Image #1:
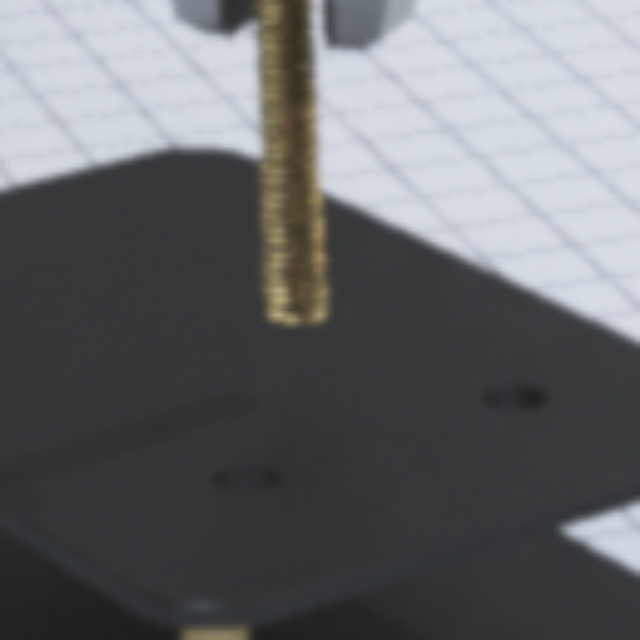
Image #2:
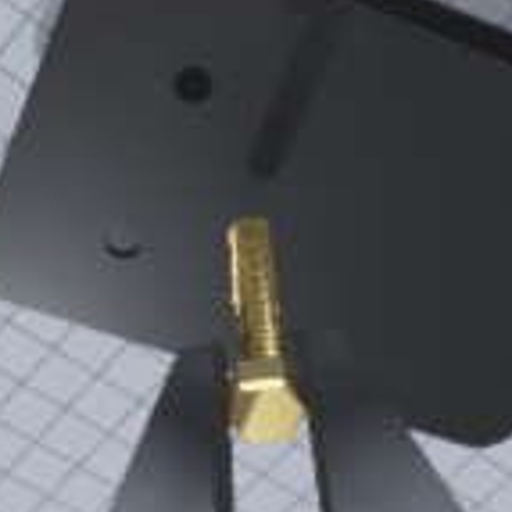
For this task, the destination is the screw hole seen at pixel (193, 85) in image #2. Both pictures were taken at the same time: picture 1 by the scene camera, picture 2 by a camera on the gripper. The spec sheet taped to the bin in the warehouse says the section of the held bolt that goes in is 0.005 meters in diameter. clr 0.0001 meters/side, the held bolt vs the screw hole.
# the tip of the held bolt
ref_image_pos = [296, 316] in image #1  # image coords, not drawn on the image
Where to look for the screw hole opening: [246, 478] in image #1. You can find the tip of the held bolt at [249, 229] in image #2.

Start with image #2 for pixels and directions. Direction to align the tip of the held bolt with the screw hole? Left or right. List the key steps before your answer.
Tip at [249, 229], screw hole at [193, 85]
Gap along the axis ≈ 5.8 mm
Pushed straight in, it lands at [247, 207]
Its miss has a component of 48.0 px right
Scale that way ≈ 7.35 px/mm
Offset = 48.0 / 7.35 = 6.5 mm
Answer: Left
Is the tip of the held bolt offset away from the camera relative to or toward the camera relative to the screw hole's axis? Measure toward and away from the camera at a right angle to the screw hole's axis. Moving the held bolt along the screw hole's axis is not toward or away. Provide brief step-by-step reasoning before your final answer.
Image #2: tip at [249, 229], screw hole at [193, 85]
Image #1: tip at [296, 316], screw hole at [246, 478]
Let g be the gap along the axis, d the offset away from image #2's camera, and s the offset to the right in image #2
s ≈ 6.5 mm
In image #2 it looks 19.4 mm out along the axis: 0.4 g + 0.91 d - 0.06 s = 19.4
In image #1 it looks 13.1 mm out along the axis: 0.92 g + 0.34 d + 0.21 s = 13.1
Solving: g = 5.6 mm, d = 19.3 mm
Answer: Away
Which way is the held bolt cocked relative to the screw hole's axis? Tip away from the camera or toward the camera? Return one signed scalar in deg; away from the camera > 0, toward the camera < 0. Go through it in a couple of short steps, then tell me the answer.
If it were straight, the held bolt would be seen about 32° from end-on
It's seen about 32° from end-on
Its back end leans 32 - 32 = 0°
Answer: 0
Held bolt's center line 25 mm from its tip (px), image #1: [284, 23]
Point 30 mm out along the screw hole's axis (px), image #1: [229, 116]
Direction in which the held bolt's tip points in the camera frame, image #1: [0.03, 0.89, 0.46]
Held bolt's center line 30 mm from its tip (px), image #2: [263, 382]
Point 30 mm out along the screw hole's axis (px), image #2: [192, 201]
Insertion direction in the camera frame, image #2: [-0.04, -0.39, 0.92]
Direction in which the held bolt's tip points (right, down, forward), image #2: [-0.04, -0.39, 0.92]
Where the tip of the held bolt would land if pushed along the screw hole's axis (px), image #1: [299, 381]
